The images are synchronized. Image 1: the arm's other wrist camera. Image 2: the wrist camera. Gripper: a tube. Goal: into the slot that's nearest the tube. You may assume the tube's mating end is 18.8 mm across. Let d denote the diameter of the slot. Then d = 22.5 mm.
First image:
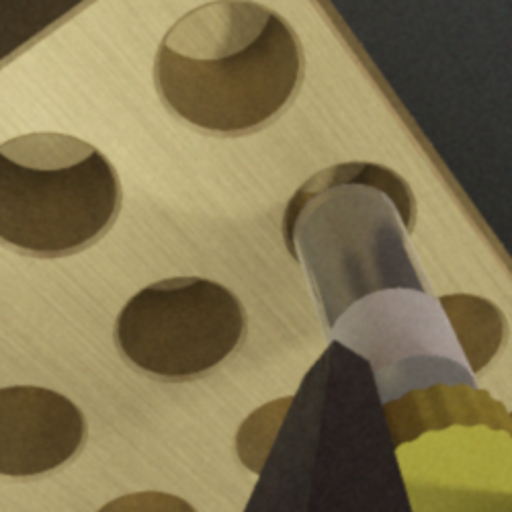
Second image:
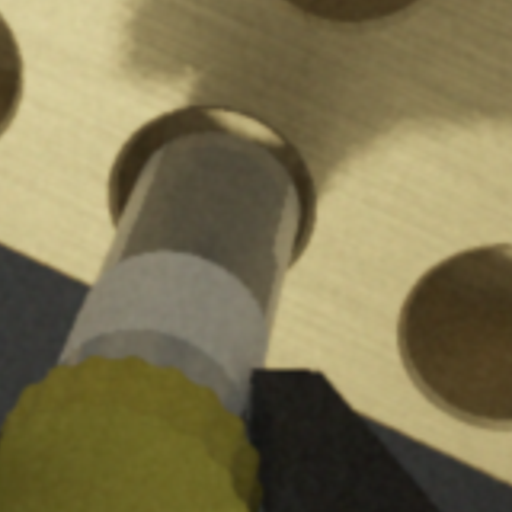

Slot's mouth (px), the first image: (350, 220)
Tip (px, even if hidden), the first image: (345, 226)
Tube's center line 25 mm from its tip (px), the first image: (378, 313)
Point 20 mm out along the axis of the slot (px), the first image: (376, 287)
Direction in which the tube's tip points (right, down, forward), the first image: [-0.20, -0.54, 0.82]
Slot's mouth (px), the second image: (210, 202)
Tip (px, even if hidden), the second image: (217, 203)
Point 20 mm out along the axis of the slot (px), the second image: (183, 282)
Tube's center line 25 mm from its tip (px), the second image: (183, 306)
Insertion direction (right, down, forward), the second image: [0.26, -0.37, 0.89]
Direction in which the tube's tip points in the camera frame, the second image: [0.26, -0.37, 0.89]
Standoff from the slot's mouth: 1.6 mm
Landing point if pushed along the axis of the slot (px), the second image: (219, 197)
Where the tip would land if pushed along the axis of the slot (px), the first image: (343, 221)
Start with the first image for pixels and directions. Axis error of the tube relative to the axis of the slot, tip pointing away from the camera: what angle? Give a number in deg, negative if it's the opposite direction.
0
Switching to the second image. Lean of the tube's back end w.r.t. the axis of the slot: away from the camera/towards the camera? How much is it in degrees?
0°
